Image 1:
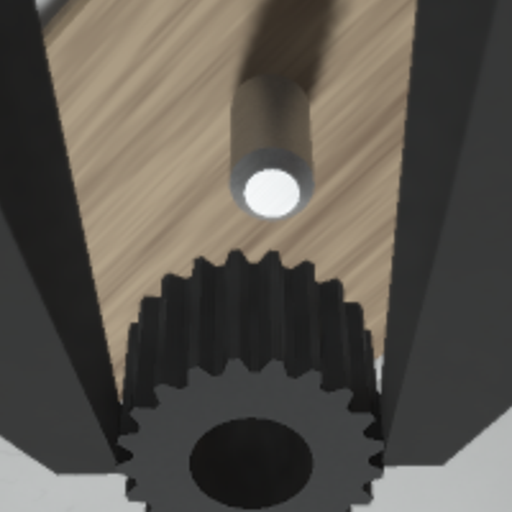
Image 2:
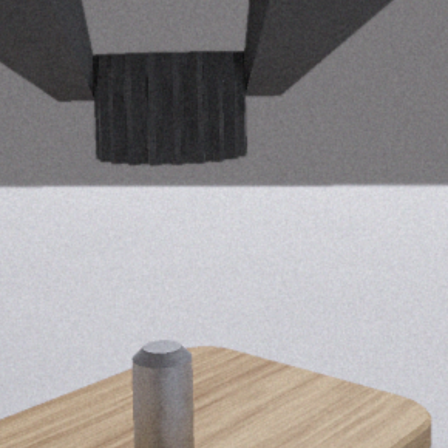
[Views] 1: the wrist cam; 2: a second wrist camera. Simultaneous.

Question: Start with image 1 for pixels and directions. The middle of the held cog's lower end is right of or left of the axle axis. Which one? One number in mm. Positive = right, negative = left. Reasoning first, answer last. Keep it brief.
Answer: Leading end at [250, 352], axle at [272, 193]
Gap along the axis ≈ 34.9 mm
Pushed straight on, it lands at [250, 180]
Its miss has a component of 21.5 px left
Scale that way ≈ 7.8 px/mm
Offset = 21.5 / 7.8 = 2.8 mm
Answer: -2.8
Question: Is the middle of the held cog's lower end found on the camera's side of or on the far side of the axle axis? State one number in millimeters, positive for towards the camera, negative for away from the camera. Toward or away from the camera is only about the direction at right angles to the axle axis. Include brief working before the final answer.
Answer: Image 1: leading end at [250, 352], axle at [272, 193]
Image 2: leading end at [172, 156], axle at [161, 346]
Let g be the gap along the axis, d the offset away from image 1's camera, and s the offset to the right in image 1
s ≈ -2.8 mm
In image 1 it looks 17.0 mm out along the axis: 0.53 g + 0.85 d + 0.01 s = 17.0
In image 2 it looks 32.4 mm out along the axis: 0.95 g + 0.32 d + 0.02 s = 32.4
Solving: g = 34.7 mm, d = -1.6 mm
Answer: 1.6
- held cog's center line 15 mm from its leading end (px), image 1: [251, 442]
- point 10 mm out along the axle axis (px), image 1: [273, 237]
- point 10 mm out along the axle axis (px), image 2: [160, 292]
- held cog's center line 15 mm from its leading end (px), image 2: [169, 72]
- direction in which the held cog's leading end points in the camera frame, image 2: [0.02, 1.00, 0.06]
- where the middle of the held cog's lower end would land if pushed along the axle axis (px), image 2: [176, 349]
